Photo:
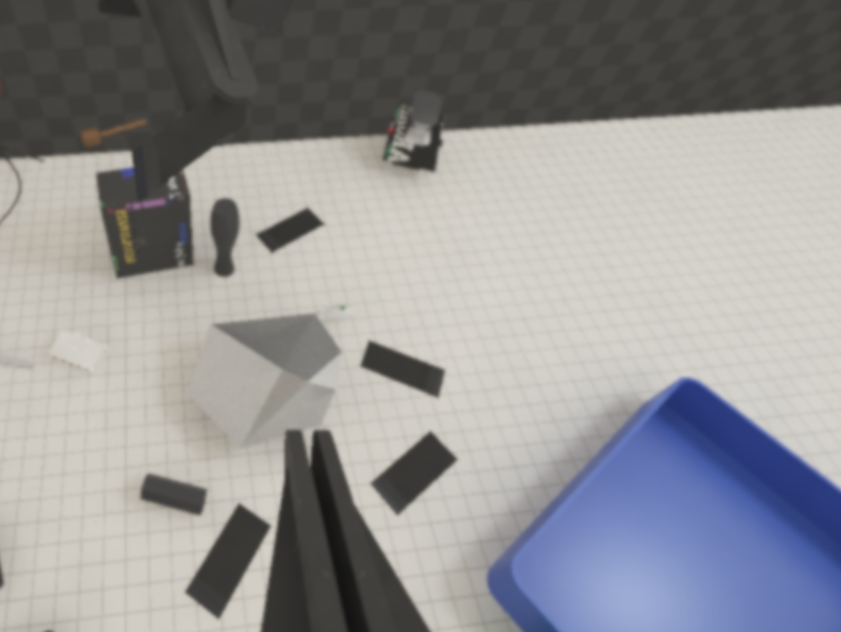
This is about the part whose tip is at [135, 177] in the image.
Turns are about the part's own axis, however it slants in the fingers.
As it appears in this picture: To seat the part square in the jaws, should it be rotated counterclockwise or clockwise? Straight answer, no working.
clockwise

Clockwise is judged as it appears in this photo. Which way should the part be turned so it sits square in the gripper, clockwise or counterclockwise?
clockwise

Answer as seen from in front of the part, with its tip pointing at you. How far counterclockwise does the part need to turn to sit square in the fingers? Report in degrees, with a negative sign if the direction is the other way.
-18
